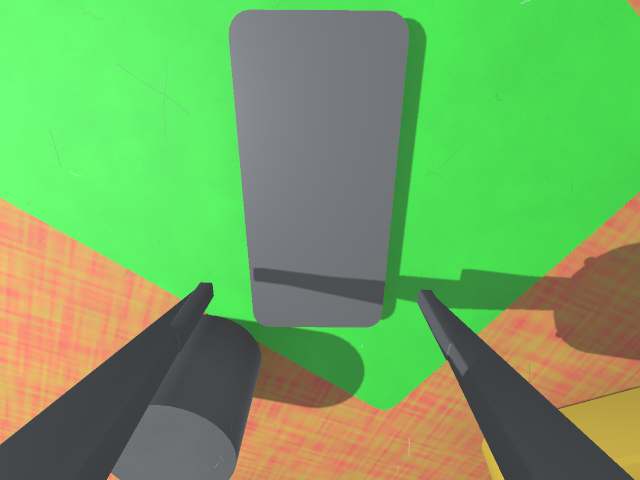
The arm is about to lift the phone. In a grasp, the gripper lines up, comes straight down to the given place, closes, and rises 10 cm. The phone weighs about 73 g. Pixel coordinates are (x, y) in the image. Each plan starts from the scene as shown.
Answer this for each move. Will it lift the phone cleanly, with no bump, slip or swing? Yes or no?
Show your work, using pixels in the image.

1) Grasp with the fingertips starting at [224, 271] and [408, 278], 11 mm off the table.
Way in: clear.
Between the pads: nothing. They close 2 mm short of it.
Answer: No

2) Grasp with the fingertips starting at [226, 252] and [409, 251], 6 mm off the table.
Way in: clear.
The fingers overlap it by 3 mm from their tips.
Width at the pads: 70 mm
Once gripped, the pads press on it head-on.
Weight: about 73 g
Center of mass: [318, 196], 29 mm horizontally from the middle of where it's gripped
The pads can hold that.
Answer: Yes

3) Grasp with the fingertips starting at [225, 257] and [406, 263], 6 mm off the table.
Way in: clear.
The fingers overlap it by 3 mm from their tips.
Width at the pads: 70 mm
Once gripped, the pads press on it head-on.
Weight: about 73 g
Center of mass: [318, 196], 34 mm horizontally from the middle of where it's gripped
The pads can hold that.
Answer: Yes
